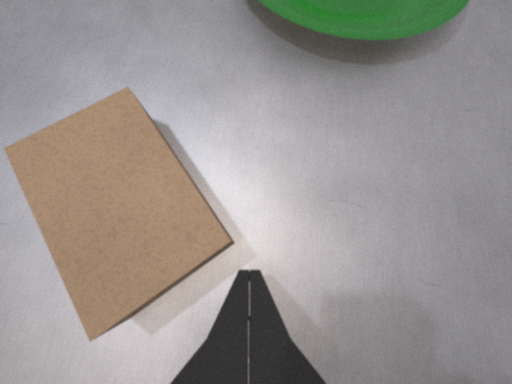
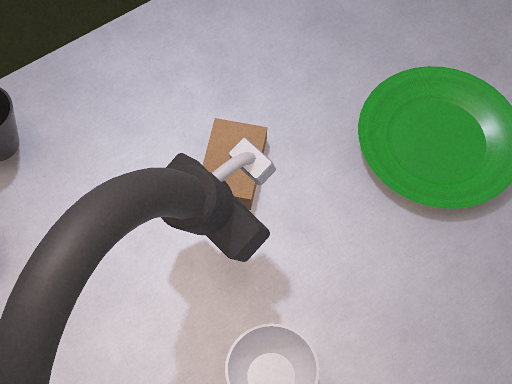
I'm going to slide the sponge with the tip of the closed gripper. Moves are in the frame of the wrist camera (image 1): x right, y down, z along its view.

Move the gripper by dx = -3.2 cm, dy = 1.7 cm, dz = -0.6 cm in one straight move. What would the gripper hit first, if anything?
Nothing

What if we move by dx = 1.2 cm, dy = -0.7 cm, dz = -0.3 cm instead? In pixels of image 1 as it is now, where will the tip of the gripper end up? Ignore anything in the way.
[272, 268]

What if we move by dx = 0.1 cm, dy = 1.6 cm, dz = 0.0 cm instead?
[250, 312]

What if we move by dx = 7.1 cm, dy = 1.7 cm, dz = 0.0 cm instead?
[385, 314]

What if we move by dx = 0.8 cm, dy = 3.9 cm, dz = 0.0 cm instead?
[265, 354]
